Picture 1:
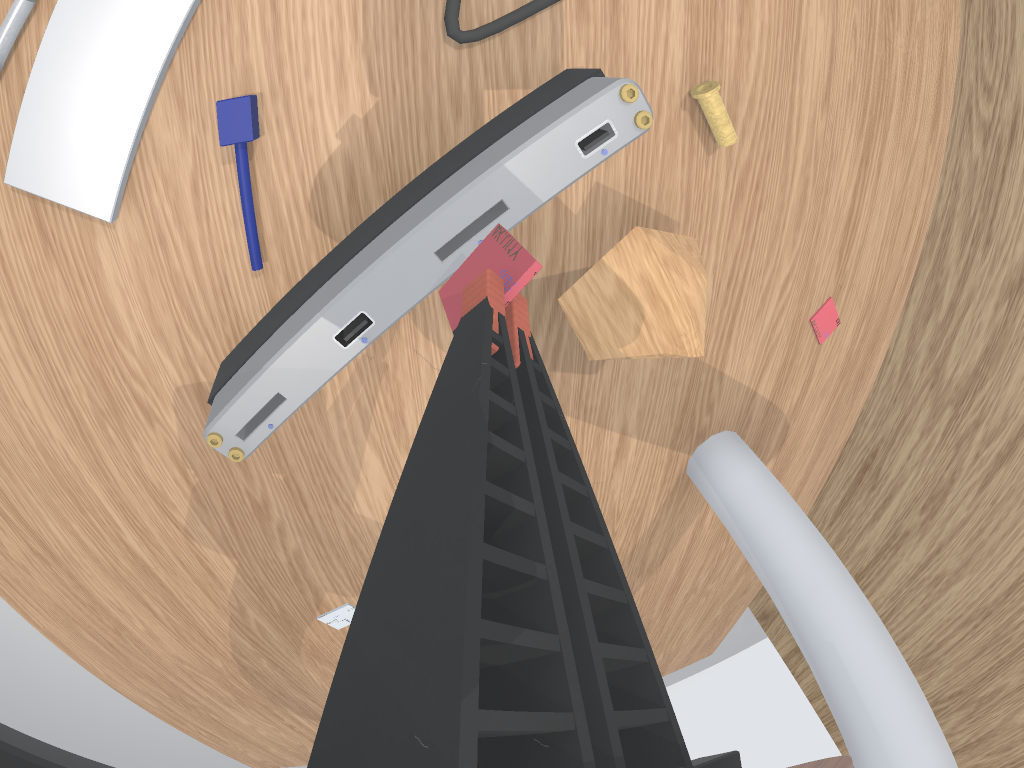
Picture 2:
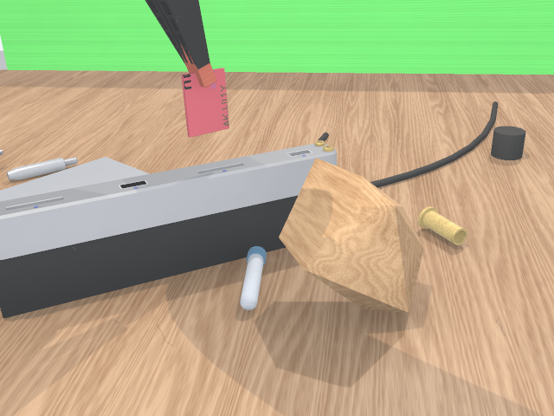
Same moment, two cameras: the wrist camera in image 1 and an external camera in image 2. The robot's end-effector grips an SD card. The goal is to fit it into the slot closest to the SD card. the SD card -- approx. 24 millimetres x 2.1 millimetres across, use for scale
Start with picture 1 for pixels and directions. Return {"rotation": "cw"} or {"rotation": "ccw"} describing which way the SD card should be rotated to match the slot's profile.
{"rotation": "cw"}
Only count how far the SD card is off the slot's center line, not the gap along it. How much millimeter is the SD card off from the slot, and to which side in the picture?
4.9 mm to the left
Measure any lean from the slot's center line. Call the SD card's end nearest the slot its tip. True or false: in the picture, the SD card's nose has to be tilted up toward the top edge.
True
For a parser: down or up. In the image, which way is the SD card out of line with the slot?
down
